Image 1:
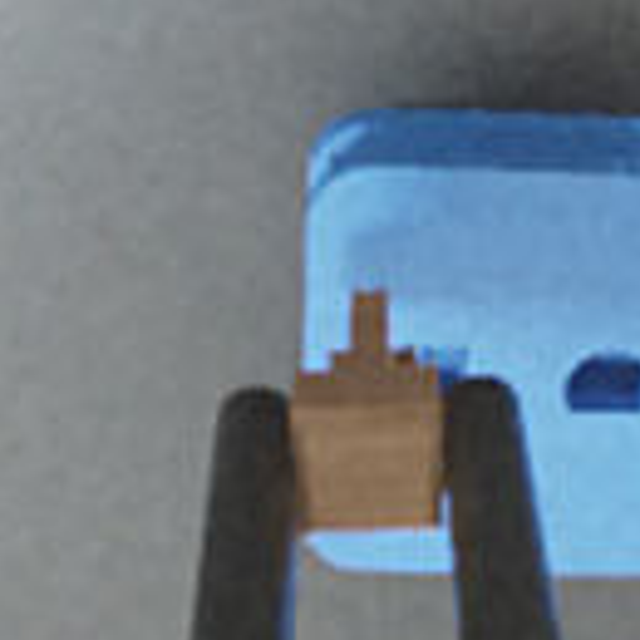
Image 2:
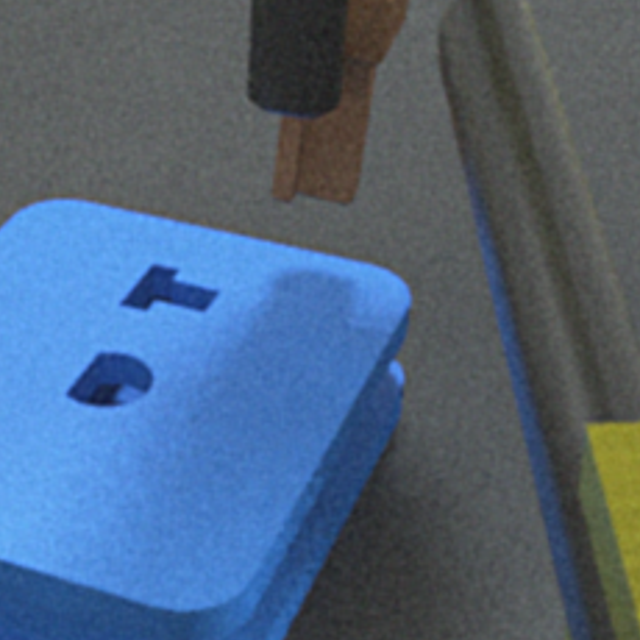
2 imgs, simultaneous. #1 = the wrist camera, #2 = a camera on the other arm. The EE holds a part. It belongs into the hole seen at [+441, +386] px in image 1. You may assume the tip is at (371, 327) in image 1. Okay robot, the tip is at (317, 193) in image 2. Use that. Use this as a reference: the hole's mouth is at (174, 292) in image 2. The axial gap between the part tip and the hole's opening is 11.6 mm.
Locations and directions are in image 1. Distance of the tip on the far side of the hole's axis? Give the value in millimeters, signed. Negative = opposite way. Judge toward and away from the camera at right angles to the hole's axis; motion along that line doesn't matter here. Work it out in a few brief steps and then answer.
Image 1: tip at (371, 327), hole at (441, 386)
Image 2: tip at (317, 193), hole at (174, 292)
Let g be the gap along the axis, d the offset away from image 1's camera, and s the offset to the right in image 1
s ≈ -6.4 mm
In image 1 it looks -6.1 mm out along the axis: 0.53 g + 0.85 d + 0.03 s = -6.1
In image 2 it looks 10.7 mm out along the axis: 0.84 g + 0.17 d - 0.52 s = 10.7
Solving: g = 11.7 mm, d = -14.2 mm
Answer: -14.2

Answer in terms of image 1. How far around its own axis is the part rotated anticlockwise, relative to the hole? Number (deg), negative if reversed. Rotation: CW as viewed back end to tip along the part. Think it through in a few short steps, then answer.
Across its tip, its midline runs from (333, 329) to (409, 325)
Matched to the hole, that would run from (333, 326) to (409, 328)
So it's rolled about 5° anticlockwise
Answer: 5

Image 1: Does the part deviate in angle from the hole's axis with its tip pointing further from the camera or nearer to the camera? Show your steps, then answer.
Tip at (371, 327)
20 mm back along its center line: (369, 432)
If it were straight, that would be at (375, 447)
The difference has a component of 15.6 px nearer to the camera
At about 10.21 px/mm, that's 15.6 / 10.21 = 1.5 mm
Its back end leans asin(1.5 / 20) = 4° that way, so its tip points further from the camera
Answer: Further

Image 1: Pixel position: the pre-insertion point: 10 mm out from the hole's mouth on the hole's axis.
(447, 440)

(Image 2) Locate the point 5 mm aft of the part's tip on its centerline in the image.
(322, 152)

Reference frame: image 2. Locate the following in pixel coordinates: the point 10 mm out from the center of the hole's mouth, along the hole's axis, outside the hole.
(174, 214)

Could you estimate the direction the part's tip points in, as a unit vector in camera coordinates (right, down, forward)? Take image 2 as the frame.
[-0.06, 0.86, 0.51]

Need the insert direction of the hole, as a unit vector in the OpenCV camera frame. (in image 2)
[0.02, 0.87, 0.50]

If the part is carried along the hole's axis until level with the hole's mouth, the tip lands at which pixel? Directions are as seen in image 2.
(313, 283)

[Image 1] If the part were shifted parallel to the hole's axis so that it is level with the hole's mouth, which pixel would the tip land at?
(369, 269)

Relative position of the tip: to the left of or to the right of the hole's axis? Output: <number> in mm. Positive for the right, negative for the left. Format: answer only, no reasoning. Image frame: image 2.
15.3
